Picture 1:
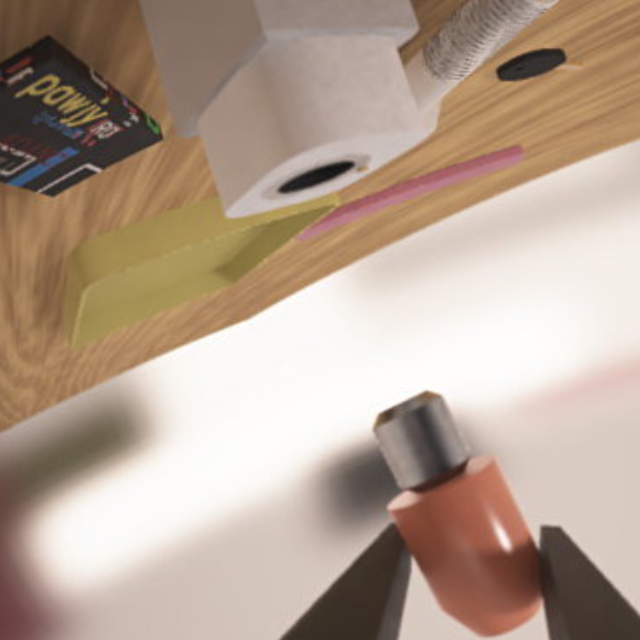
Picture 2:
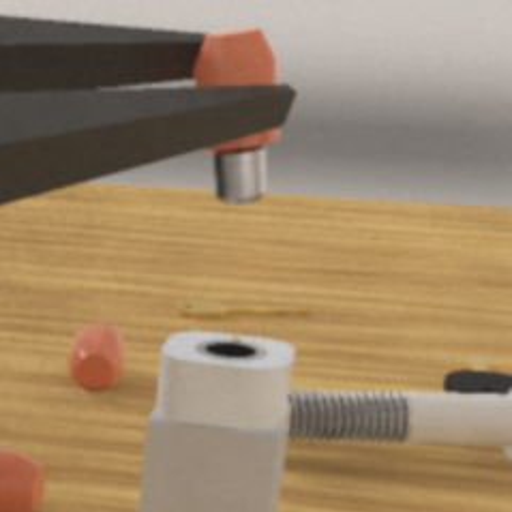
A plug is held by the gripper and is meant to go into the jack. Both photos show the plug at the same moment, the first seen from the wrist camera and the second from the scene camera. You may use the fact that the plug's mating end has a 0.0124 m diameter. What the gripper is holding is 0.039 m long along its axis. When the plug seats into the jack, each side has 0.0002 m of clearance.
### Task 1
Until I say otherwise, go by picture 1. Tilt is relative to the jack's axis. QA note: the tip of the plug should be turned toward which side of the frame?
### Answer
Right
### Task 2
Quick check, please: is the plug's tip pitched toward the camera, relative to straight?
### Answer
No
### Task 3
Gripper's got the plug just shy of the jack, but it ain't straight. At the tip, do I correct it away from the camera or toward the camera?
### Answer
Toward
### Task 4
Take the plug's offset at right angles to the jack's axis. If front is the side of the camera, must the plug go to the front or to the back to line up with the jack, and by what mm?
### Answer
To the back, 1.4 mm.
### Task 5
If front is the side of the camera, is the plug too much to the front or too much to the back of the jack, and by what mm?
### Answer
Too much to the front, 1.4 mm.
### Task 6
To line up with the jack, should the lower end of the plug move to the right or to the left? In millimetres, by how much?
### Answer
0.9 mm left
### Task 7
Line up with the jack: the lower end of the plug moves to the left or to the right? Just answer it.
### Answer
Left
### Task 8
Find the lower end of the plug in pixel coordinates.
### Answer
(402, 400)
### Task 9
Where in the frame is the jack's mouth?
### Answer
(316, 177)
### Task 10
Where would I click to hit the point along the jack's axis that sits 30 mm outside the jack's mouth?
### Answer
(379, 356)
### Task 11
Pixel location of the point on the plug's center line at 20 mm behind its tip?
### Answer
(457, 514)
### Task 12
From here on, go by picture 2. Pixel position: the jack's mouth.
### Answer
(230, 350)
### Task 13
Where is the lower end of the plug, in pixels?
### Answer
(241, 200)
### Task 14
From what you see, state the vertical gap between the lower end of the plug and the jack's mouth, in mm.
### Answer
37.6
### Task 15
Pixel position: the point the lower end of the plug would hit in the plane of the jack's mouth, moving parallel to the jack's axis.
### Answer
(224, 349)
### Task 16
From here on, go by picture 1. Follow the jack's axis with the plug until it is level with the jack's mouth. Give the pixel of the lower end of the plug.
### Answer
(321, 173)
